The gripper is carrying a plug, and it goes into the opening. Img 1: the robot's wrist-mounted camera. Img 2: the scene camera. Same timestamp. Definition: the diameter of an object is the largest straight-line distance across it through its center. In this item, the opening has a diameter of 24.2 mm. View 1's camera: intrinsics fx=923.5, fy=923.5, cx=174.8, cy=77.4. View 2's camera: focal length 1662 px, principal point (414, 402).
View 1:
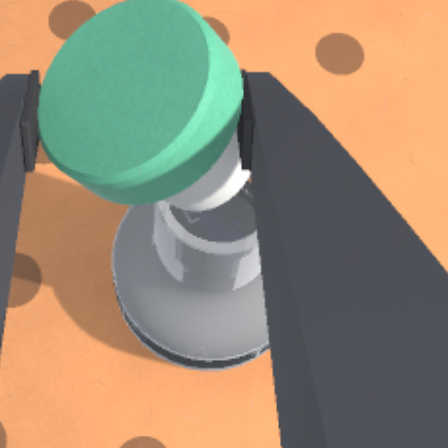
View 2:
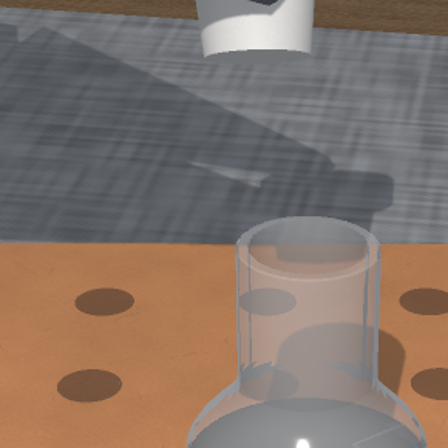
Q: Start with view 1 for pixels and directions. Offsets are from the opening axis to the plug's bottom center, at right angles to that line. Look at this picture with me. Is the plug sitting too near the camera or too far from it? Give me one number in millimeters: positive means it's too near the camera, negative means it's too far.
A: +10 mm
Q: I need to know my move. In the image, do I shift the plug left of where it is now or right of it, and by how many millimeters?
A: Right of it, 4 mm
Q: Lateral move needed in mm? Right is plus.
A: 4 mm
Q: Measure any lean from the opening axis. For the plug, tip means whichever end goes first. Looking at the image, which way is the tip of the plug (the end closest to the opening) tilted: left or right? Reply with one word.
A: right
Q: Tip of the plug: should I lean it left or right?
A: Left.
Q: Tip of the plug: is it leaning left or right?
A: Right.
